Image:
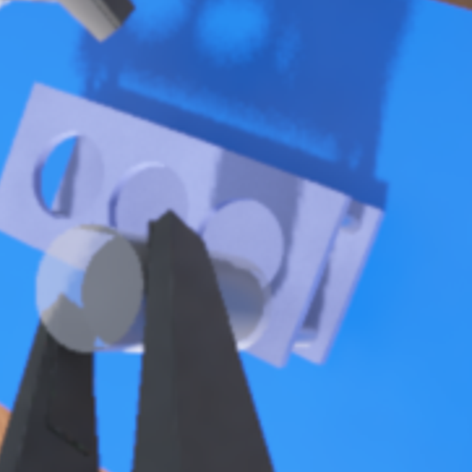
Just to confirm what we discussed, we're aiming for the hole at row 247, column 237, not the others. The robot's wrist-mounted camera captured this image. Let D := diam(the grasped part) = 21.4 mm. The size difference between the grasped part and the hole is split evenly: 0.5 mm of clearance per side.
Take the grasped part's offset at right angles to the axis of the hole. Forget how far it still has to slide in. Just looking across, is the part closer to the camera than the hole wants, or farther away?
closer

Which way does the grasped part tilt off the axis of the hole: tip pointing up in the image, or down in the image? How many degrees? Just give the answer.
Down, 1 degree

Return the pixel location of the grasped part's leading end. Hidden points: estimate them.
[229, 303]

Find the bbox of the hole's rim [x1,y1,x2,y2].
[193, 198, 283, 297]

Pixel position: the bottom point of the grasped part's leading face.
[222, 346]

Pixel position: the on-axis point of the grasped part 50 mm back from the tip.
[107, 289]

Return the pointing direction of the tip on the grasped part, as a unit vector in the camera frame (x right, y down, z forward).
[0.52, 0.07, 0.85]

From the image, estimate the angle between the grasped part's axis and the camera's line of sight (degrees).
25 degrees

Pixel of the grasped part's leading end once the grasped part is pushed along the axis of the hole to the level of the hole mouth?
[236, 304]

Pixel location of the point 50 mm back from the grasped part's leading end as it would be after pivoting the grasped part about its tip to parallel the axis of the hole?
[101, 292]
